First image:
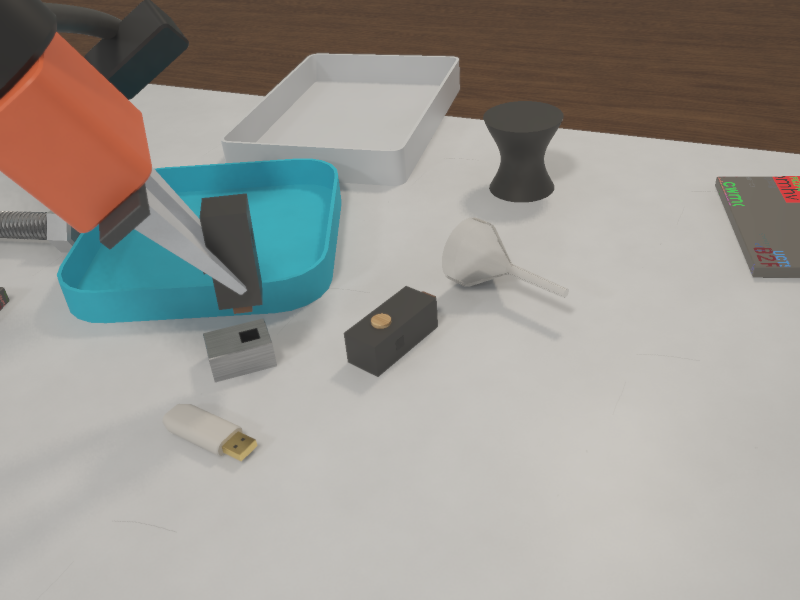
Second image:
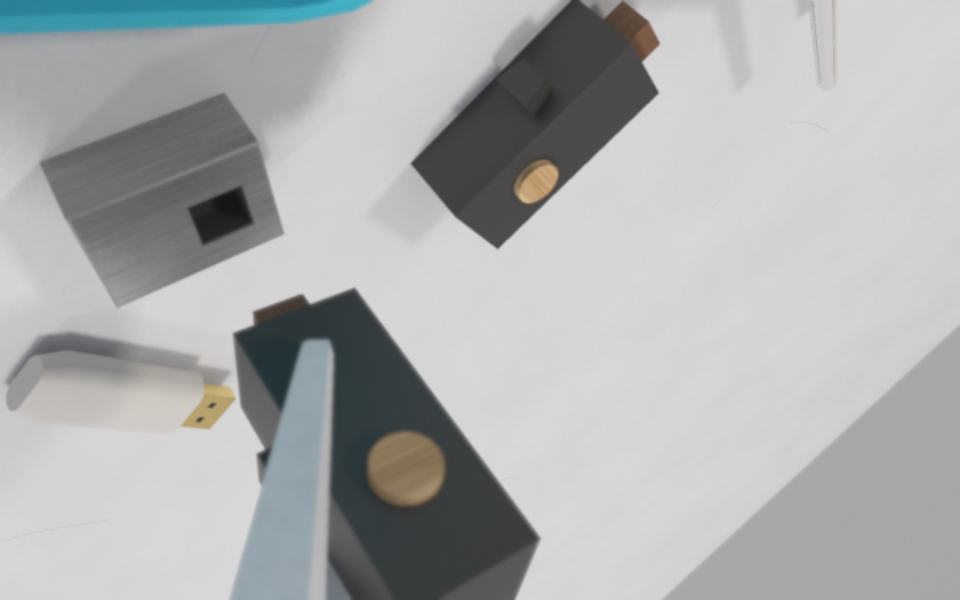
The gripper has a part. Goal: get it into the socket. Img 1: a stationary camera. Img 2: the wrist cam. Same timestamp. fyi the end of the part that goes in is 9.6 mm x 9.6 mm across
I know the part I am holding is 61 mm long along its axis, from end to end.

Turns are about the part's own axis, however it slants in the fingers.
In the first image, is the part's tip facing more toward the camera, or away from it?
Away
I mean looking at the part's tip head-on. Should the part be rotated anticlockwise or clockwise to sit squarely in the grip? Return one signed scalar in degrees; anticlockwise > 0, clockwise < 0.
-10
